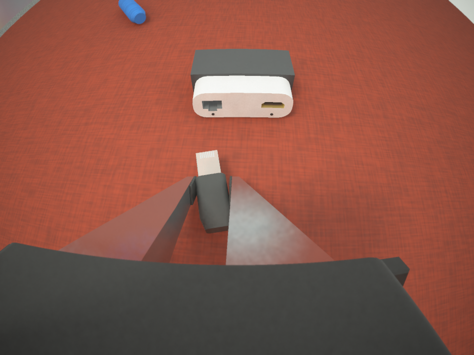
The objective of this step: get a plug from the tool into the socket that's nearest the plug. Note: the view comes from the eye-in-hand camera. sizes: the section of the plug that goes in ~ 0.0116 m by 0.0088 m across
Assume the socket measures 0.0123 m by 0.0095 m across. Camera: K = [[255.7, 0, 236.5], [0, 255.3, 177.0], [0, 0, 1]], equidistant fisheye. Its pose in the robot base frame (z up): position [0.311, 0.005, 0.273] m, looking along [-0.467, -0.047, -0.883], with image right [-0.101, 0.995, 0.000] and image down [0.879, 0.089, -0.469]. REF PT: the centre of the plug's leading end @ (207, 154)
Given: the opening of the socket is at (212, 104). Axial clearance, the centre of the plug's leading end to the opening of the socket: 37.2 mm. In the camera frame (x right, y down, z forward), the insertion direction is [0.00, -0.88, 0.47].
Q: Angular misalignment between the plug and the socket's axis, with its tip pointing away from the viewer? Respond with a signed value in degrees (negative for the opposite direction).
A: -1
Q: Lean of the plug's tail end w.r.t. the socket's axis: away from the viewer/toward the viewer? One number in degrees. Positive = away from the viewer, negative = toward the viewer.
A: 1
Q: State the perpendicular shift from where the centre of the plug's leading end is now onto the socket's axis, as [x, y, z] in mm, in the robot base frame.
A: [-0.1, 0.7, 0.3]
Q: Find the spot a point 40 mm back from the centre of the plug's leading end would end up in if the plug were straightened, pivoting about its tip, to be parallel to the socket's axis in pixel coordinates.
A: (202, 225)
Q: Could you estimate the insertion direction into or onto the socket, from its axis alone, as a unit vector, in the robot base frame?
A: [-0.99, -0.10, 0.00]
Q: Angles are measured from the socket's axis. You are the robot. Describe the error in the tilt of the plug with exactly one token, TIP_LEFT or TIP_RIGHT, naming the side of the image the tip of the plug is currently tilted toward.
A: TIP_LEFT
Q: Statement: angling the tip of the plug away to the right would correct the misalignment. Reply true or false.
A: true
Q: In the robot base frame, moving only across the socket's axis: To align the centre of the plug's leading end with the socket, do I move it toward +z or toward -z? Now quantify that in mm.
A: +z, 0.3 mm
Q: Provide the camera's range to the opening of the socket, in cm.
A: 16.2 cm
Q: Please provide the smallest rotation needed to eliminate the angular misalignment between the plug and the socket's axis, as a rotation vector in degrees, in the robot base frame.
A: [0, -2, -10]
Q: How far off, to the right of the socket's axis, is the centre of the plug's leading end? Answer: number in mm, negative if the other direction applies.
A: -0.6
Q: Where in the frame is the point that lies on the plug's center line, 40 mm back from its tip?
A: (217, 225)
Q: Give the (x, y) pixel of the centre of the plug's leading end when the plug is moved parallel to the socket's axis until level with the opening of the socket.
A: (211, 105)
